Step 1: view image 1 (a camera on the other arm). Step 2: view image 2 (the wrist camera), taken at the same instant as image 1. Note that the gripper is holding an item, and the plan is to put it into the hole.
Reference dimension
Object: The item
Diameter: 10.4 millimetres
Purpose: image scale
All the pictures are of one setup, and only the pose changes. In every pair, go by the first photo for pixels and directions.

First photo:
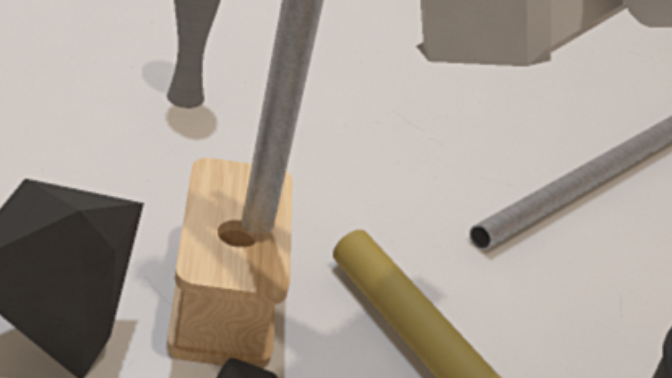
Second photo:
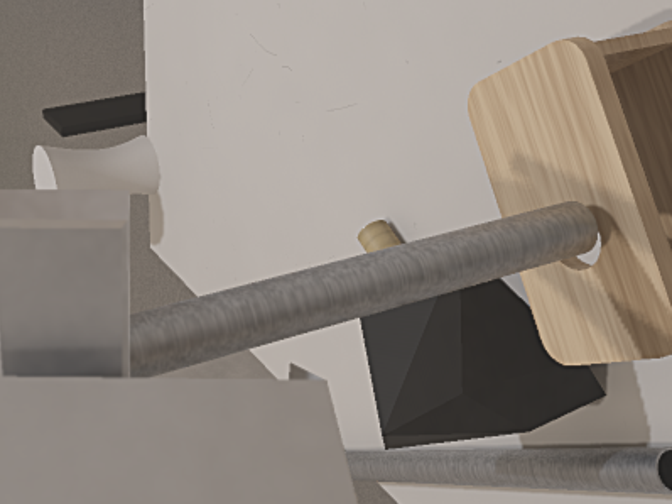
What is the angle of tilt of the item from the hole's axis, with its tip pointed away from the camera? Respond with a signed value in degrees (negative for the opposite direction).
0
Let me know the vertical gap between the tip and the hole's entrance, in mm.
4.0

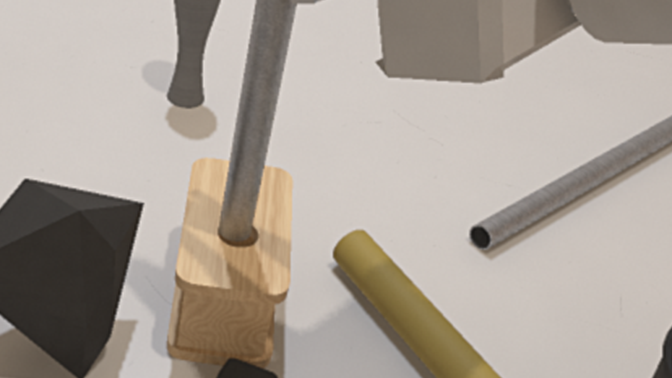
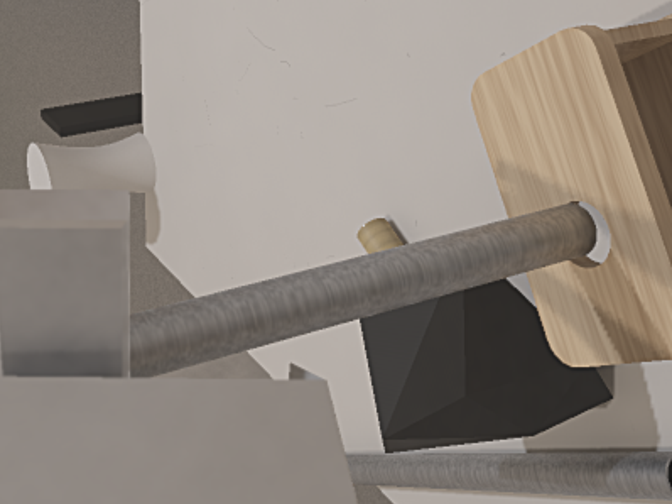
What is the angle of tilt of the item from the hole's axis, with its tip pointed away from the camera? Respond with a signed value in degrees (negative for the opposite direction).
0
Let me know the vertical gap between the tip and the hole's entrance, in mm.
0.1

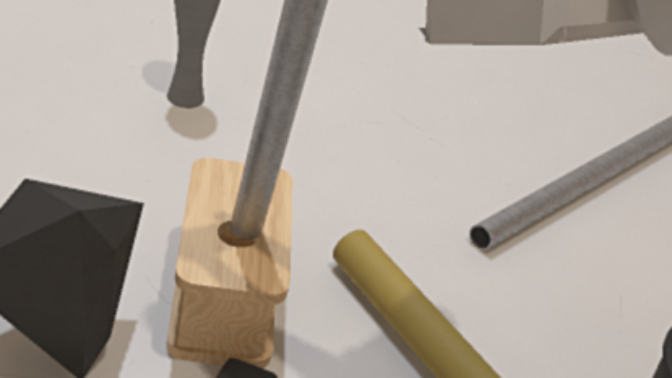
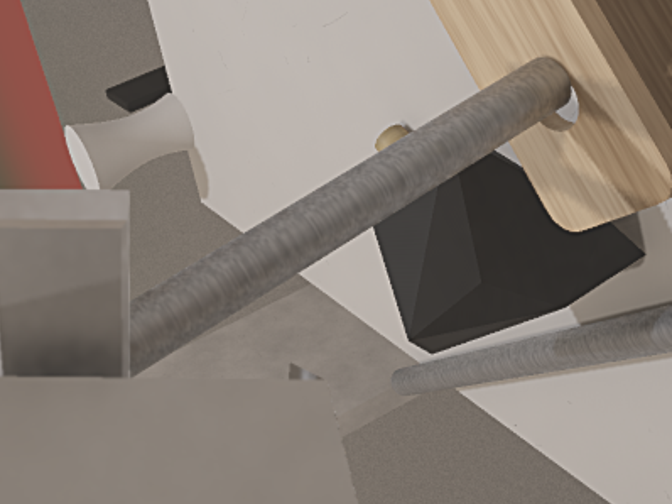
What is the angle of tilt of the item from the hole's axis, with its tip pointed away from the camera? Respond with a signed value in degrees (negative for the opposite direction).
5
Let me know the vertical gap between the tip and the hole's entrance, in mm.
0.7

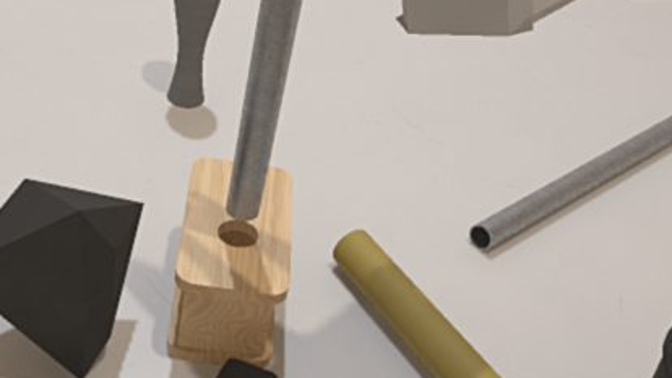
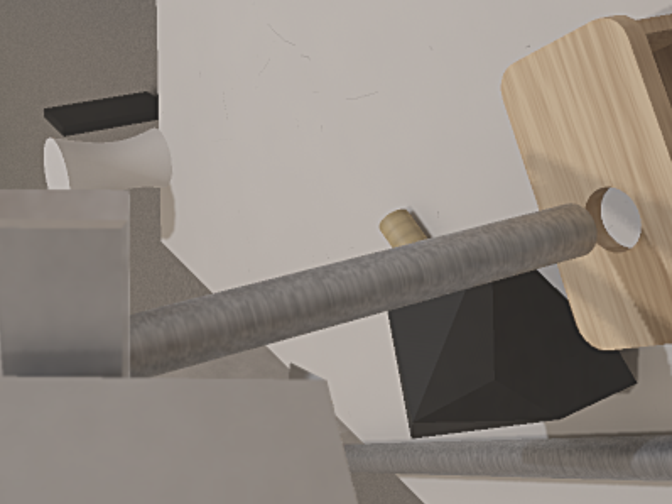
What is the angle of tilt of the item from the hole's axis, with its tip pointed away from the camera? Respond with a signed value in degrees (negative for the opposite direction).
0
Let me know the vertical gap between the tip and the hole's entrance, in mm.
9.6
